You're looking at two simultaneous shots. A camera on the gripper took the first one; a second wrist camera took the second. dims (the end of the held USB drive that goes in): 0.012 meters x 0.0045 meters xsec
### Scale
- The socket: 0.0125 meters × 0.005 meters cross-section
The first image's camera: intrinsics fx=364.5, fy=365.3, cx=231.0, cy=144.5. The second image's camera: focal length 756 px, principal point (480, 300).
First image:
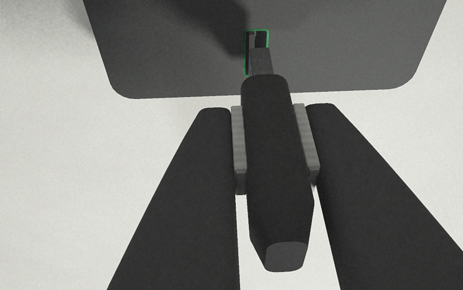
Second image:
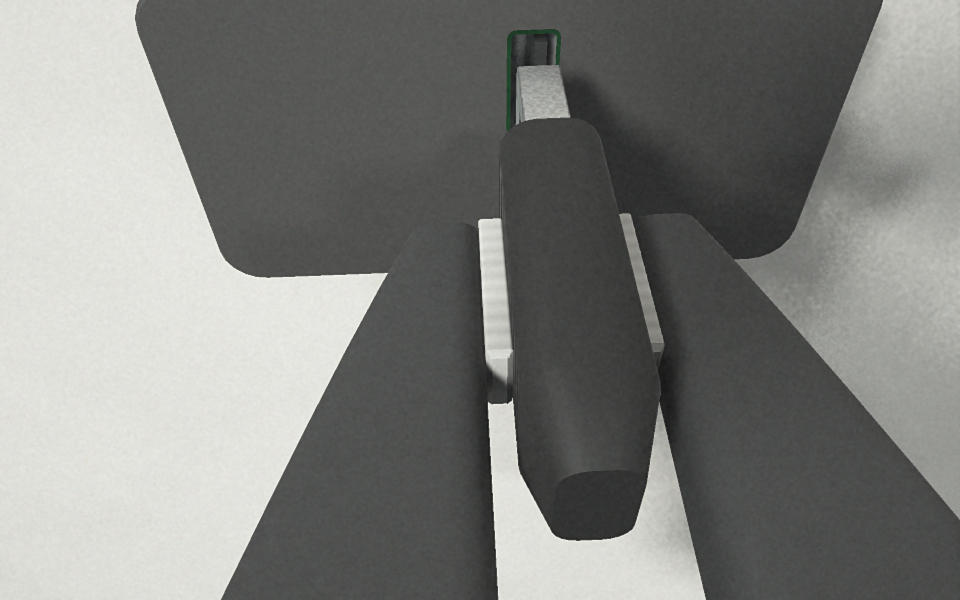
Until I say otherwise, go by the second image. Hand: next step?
It's lined up and straight, so slide it straight in.
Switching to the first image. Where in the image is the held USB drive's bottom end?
(258, 69)
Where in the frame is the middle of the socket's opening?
(255, 53)
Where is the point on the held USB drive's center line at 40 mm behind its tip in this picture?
(279, 219)
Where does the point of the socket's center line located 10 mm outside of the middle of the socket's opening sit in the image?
(259, 79)
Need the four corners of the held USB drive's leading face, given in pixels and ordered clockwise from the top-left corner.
(248, 47), (269, 46), (266, 89), (248, 90)
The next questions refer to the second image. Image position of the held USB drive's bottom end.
(536, 114)
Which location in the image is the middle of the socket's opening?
(532, 84)
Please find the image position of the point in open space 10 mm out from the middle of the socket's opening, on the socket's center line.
(540, 136)
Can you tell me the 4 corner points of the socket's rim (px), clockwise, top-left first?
(511, 34), (557, 33), (551, 129), (510, 131)
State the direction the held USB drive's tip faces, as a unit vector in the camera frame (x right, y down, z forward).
[-0.04, -0.74, 0.68]
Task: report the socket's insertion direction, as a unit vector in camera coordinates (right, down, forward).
[-0.04, -0.74, 0.68]
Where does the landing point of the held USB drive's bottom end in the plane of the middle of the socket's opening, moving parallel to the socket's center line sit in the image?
(531, 83)
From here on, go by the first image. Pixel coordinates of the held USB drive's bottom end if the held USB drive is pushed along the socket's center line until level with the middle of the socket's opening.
(255, 54)
